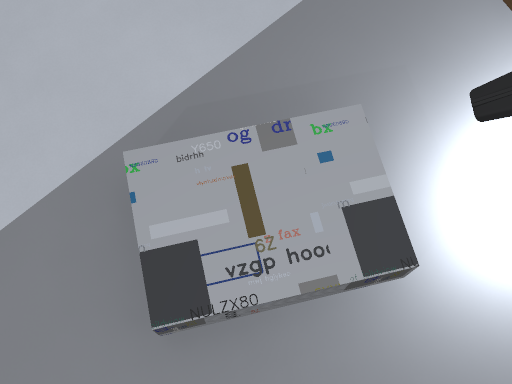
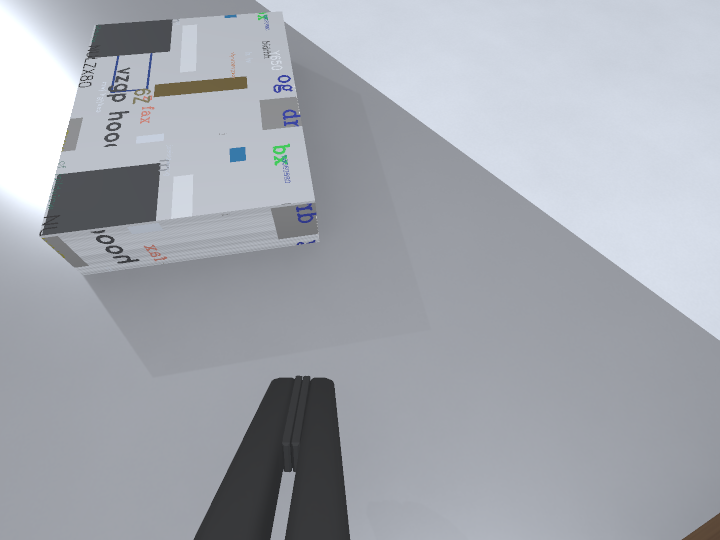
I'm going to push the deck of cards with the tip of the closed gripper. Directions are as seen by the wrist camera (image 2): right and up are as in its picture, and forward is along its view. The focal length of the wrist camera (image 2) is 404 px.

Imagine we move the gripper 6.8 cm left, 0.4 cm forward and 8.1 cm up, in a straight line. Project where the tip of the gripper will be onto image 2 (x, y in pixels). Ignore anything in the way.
(3, 22)

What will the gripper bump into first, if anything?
Nothing
